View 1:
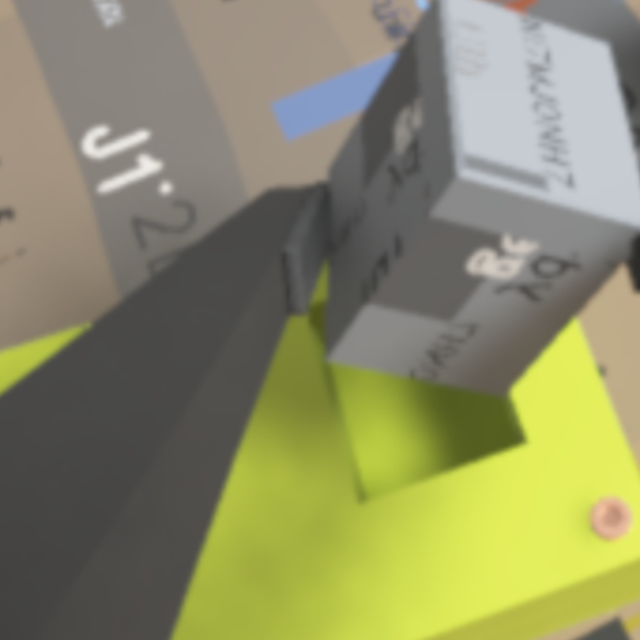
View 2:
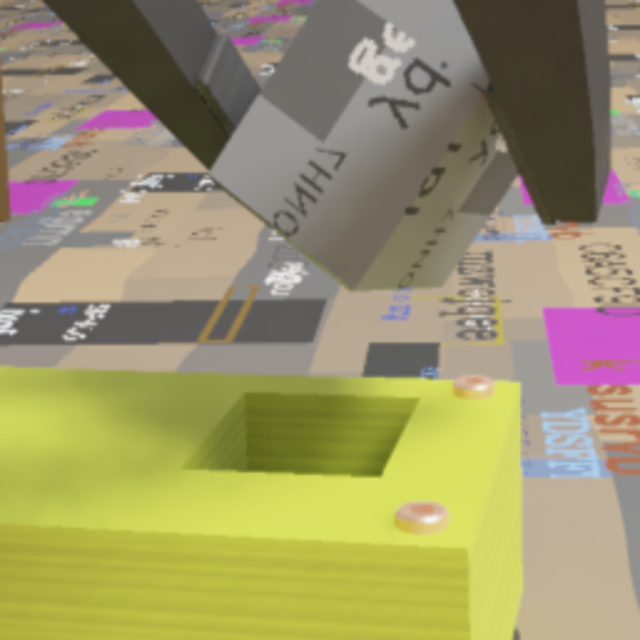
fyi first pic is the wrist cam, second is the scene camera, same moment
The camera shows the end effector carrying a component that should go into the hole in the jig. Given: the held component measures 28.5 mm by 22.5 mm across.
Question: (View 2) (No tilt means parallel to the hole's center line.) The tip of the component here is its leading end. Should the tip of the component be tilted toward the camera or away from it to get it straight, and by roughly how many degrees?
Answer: Toward the camera, 4.0°
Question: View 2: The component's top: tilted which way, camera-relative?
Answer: Toward the camera.
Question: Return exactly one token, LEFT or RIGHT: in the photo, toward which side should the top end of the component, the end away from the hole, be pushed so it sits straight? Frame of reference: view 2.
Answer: LEFT
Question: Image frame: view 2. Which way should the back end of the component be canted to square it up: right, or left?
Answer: It should be canted left.
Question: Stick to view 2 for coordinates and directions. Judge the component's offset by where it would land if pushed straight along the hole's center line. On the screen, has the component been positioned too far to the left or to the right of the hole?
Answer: It has been positioned too far to the right.
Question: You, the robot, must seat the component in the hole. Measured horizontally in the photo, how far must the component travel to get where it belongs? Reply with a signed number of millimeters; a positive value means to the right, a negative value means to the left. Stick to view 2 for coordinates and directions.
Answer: -3.4 mm
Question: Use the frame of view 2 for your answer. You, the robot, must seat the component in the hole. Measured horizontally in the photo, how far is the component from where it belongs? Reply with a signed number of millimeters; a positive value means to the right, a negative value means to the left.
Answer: +3.4 mm
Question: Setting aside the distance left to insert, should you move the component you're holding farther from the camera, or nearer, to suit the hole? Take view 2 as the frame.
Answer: Nearer
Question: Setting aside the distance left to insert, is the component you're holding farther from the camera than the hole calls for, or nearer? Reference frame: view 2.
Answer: Farther
